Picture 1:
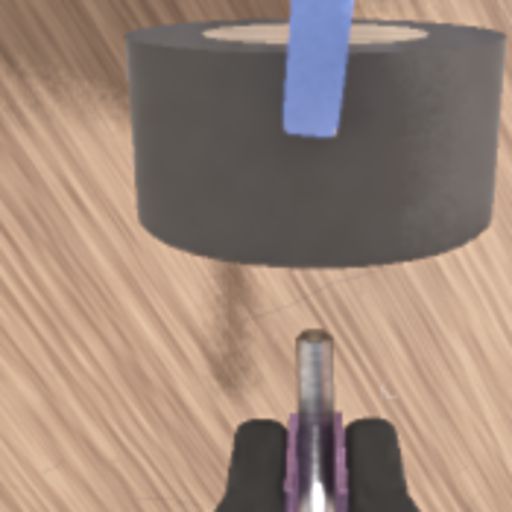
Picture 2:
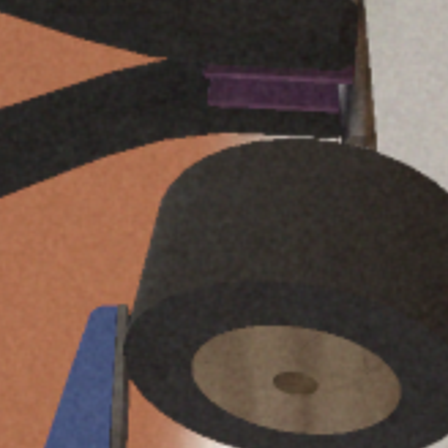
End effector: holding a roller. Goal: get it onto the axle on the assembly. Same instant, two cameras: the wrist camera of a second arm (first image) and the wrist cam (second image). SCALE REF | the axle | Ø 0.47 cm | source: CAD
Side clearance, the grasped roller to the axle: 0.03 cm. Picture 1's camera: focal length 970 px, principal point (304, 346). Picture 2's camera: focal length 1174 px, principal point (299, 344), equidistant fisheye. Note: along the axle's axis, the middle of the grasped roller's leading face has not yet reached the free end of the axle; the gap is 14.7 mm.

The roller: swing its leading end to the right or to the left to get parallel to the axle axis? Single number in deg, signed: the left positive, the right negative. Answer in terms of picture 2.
+9
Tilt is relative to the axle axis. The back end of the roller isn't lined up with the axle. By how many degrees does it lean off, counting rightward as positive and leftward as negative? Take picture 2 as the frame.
-9°
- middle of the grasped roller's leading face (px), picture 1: (314, 216)
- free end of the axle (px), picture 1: (314, 330)
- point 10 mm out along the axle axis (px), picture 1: (314, 249)
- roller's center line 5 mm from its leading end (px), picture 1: (314, 172)
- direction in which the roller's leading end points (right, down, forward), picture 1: [0.00, 0.92, 0.39]
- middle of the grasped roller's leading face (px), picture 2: (318, 243)
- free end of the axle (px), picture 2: (359, 152)
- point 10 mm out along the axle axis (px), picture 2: (364, 212)
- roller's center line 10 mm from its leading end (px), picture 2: (307, 311)
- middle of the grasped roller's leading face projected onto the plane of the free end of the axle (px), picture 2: (314, 154)
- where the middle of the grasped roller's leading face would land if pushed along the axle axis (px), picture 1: (315, 342)
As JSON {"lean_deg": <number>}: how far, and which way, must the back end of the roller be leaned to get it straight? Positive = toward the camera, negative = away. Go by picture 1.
{"lean_deg": -9}
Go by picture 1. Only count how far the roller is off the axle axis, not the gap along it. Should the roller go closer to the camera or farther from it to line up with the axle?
Farther
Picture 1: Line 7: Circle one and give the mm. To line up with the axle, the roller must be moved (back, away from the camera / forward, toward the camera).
Back, away from the camera, 5.8 mm
